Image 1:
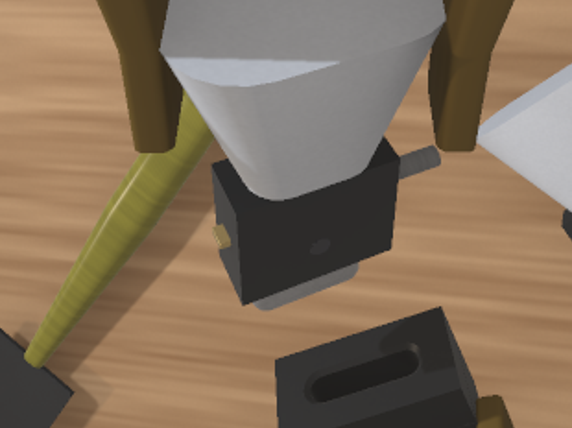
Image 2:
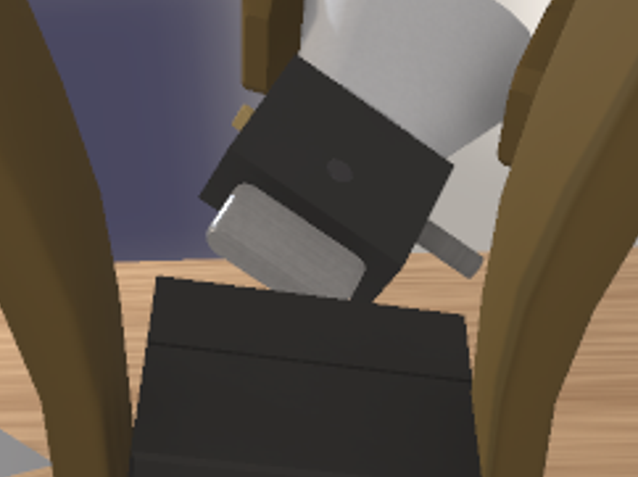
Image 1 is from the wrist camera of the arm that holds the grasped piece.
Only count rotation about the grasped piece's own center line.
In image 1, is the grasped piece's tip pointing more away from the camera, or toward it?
away
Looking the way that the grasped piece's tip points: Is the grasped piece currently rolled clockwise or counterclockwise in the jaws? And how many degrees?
counterclockwise, 24.0°
